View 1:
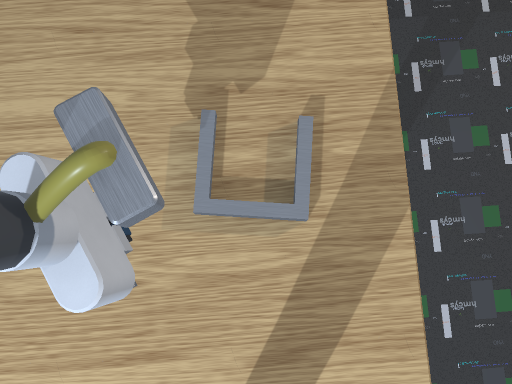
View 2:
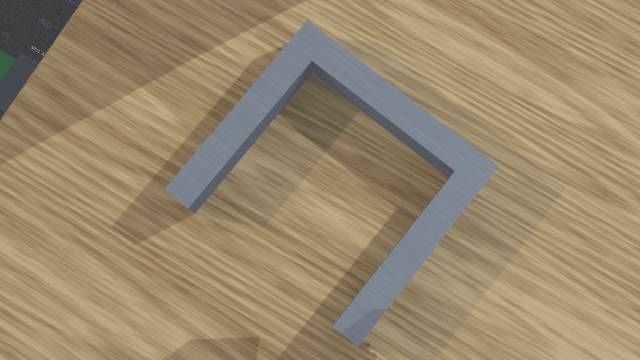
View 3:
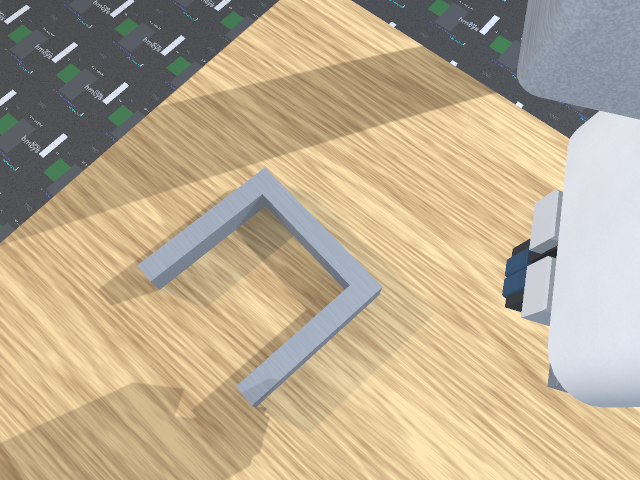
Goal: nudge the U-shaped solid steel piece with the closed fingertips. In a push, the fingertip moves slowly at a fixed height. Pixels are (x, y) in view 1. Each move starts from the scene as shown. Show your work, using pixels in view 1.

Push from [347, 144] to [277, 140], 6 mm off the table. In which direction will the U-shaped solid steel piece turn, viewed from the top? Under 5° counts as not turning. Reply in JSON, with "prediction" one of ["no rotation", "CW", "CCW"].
Center of mass: [253, 178]
Looking along the push, its line passes 41 mm right of the center of mass.
Pushing on the right turns it counterclockwise.
Answer: {"prediction": "CCW"}

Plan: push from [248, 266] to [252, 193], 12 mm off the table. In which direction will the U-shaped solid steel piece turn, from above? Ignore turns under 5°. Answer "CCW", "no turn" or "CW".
Center of mass: [253, 178]
The line of the push goes through the center of mass.
That leaves almost no lever to turn it.
Answer: no turn

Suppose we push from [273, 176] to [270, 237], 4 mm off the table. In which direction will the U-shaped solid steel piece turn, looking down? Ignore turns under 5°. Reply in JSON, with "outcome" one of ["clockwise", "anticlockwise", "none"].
Center of mass: [253, 178]
Looking along the push, its line passes 20 mm left of the center of mass.
Pushing on the left turns it clockwise.
Answer: {"outcome": "clockwise"}

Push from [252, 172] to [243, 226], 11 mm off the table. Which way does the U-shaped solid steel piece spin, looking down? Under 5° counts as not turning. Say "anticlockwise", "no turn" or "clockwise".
Center of mass: [253, 178]
Looking along the push, its line passes 1 mm right of the center of mass.
That leaves almost no lever to turn it.
Answer: no turn

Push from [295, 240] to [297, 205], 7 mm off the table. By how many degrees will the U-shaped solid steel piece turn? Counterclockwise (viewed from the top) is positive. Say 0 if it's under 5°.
Center of mass: [253, 178]
Looking along the push, its line passes 46 mm right of the center of mass.
Pushing on the right turns it counterclockwise.
Answer: 17
